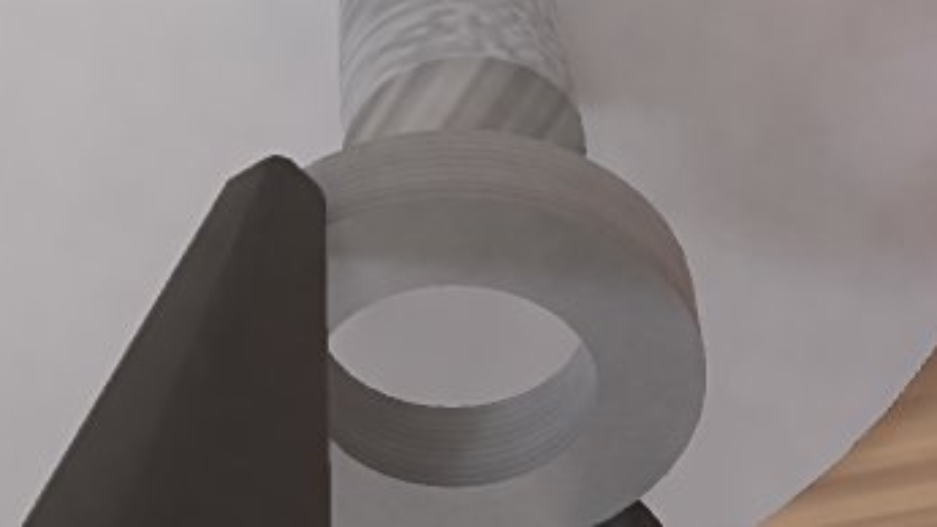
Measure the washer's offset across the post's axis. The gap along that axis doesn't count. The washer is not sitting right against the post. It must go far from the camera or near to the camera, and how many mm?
Near to the camera, by 6.4 mm.

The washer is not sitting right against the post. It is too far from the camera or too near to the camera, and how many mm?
Too far from the camera, by 6.4 mm.

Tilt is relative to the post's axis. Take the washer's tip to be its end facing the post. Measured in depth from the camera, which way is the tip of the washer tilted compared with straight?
Toward the camera

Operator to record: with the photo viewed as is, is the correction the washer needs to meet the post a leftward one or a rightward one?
Rightward

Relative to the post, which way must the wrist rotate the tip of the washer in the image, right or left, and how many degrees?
Left, 4 degrees
